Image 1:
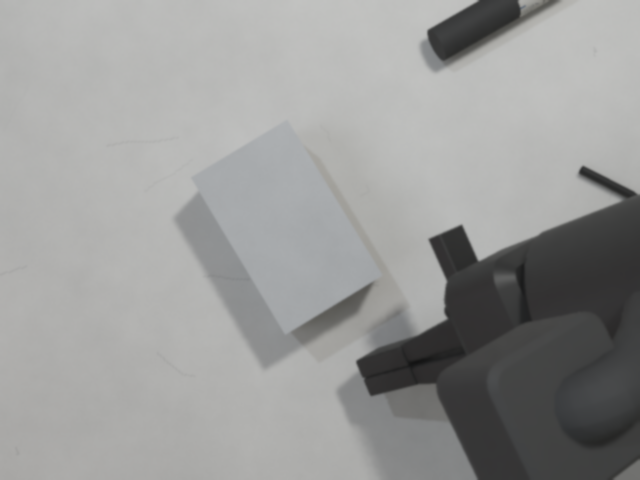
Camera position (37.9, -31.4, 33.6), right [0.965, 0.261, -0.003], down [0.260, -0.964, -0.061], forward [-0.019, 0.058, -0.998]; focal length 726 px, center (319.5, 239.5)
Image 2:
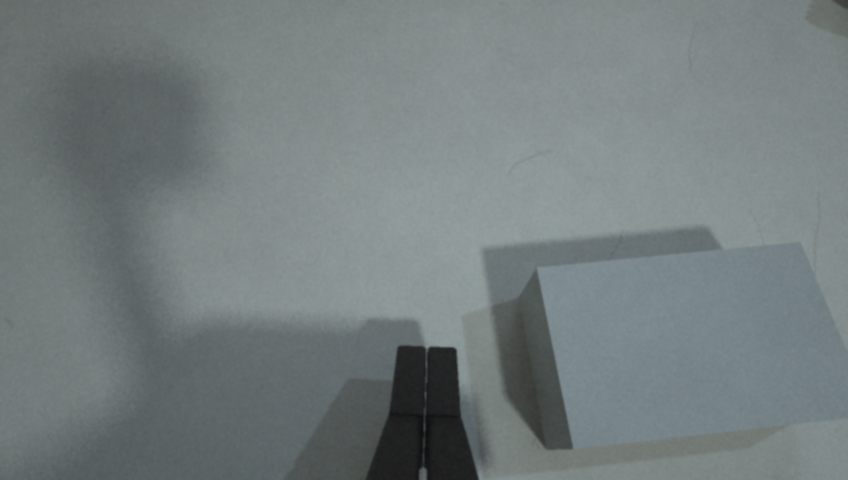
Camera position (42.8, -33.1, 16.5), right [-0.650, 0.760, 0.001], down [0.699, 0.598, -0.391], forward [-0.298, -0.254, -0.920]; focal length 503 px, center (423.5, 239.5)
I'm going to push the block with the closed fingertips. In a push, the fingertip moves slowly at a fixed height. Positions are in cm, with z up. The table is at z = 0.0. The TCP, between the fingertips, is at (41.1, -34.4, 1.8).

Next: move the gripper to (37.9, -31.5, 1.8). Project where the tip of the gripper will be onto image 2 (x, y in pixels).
(576, 354)

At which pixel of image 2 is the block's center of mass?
(670, 347)

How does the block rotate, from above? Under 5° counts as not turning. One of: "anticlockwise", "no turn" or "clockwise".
no turn
